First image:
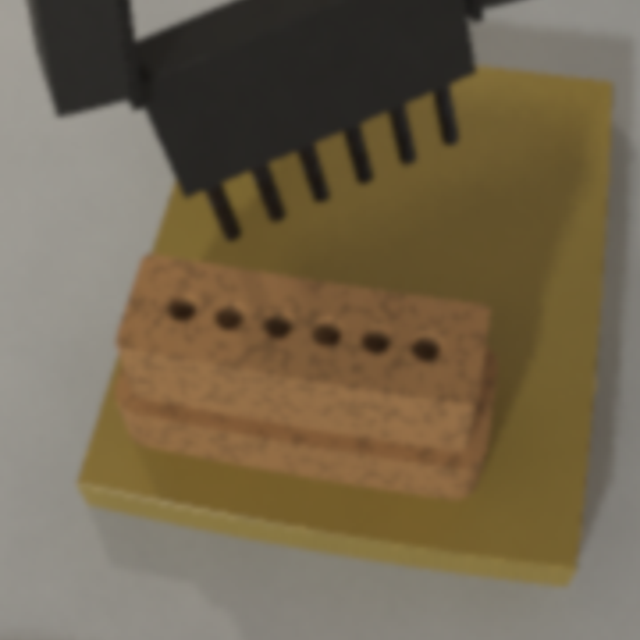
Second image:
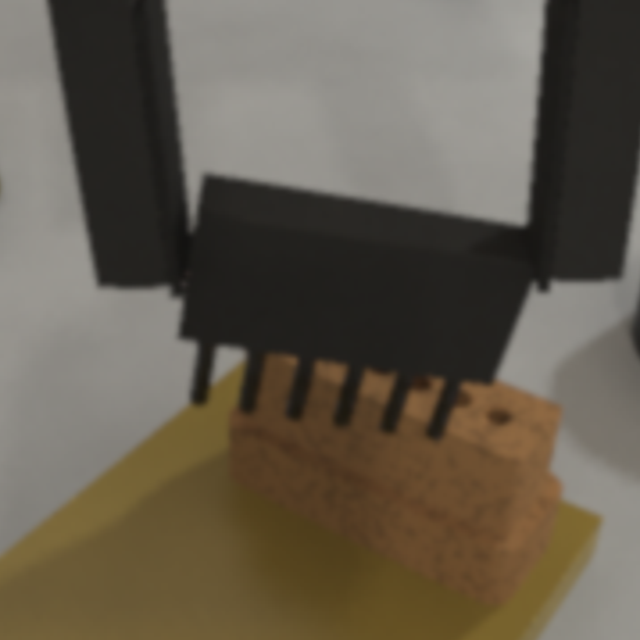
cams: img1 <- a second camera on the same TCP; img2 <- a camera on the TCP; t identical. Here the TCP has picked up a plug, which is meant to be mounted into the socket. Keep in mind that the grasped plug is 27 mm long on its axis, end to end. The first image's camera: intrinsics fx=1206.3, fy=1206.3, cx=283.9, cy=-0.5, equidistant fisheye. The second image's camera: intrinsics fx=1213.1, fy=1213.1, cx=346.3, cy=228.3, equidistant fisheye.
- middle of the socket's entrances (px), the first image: (302, 328)
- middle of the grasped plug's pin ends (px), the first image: (343, 186)
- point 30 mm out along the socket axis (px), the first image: (289, 151)
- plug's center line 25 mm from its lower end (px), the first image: (292, 16)
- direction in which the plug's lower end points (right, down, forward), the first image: [0.22, 0.73, 0.65]
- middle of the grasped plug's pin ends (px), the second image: (317, 417)
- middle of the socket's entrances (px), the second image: (400, 374)
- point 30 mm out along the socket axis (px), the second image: (424, 143)
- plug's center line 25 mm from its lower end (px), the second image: (366, 237)
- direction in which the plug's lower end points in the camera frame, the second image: [-0.19, 0.77, 0.61]
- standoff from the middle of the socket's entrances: 3 mm
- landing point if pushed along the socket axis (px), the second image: (316, 441)
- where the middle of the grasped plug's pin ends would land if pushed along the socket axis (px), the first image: (343, 204)

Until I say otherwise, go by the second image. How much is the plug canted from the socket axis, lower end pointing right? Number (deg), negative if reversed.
-8

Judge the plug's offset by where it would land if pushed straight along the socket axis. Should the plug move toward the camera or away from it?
away

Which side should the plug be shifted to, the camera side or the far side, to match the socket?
The far side, 13 mm.

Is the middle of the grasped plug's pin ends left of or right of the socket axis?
left

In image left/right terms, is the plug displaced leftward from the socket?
Yes

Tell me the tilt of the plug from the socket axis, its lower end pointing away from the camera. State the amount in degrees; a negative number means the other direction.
7

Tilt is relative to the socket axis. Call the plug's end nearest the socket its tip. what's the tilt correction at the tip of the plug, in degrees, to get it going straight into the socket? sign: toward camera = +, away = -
+7°

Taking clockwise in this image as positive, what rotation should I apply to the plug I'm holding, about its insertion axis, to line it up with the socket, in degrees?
+33°

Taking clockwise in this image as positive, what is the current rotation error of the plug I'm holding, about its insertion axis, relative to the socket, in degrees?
-33°
